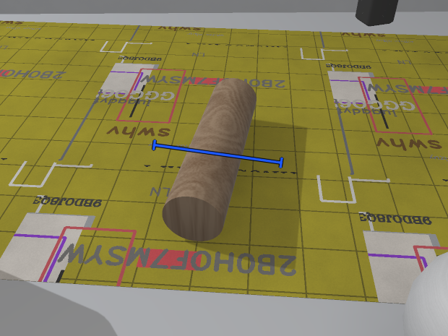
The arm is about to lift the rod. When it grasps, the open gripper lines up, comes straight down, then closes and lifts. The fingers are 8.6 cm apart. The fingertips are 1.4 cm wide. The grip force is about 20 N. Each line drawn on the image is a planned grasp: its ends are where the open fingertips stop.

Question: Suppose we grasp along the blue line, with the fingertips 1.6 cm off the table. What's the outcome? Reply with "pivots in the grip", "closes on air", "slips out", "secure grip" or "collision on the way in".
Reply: secure grip
